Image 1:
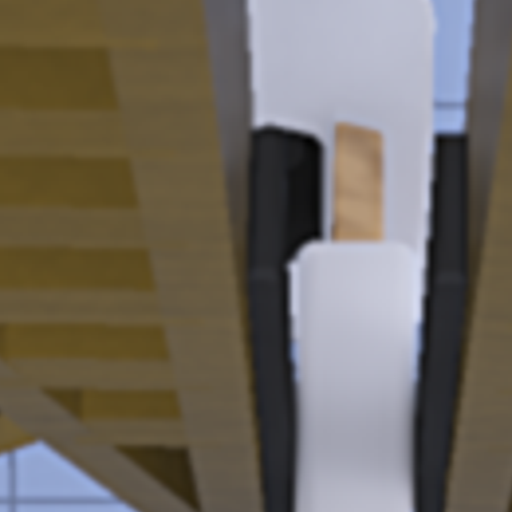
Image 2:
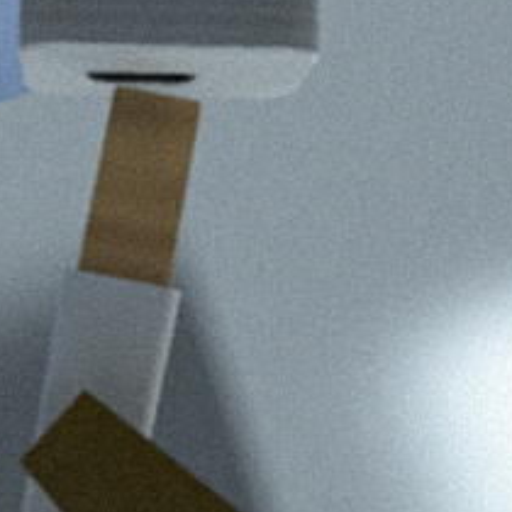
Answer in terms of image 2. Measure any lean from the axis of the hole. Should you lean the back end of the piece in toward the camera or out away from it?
away
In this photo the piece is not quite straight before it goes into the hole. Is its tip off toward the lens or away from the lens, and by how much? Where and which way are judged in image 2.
Away from the lens, 6°
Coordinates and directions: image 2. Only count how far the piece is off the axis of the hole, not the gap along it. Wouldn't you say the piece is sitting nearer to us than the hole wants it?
No
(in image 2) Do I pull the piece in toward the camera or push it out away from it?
Pull it in toward the camera, 4.9 mm.
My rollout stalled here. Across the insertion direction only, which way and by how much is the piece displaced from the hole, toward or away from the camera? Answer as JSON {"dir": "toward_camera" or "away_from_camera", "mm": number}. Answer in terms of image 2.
{"dir": "away_from_camera", "mm": 4.9}
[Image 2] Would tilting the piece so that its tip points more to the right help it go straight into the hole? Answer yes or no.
no
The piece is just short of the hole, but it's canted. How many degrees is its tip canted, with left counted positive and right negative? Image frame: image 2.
-10°
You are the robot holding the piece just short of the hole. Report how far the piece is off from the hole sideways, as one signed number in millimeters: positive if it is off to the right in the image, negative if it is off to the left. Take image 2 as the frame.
+1.7 mm
